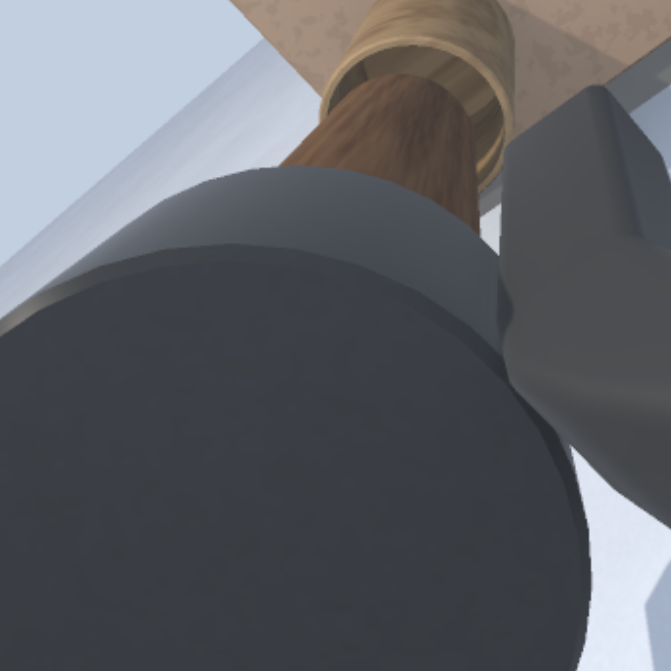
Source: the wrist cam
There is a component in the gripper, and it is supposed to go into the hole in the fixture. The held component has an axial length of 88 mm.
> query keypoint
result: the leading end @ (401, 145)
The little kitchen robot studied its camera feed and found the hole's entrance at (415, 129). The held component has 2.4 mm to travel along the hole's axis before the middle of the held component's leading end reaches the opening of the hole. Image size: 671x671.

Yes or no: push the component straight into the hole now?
No. Swing the component's back end 15° to the far side, pivoting on its leading end. Shift the component 2 mm to the near side. Then slide it straight in.
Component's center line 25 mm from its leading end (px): (385, 190)
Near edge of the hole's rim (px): (438, 49)
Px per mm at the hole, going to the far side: 6.2
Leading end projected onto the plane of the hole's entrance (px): (403, 138)
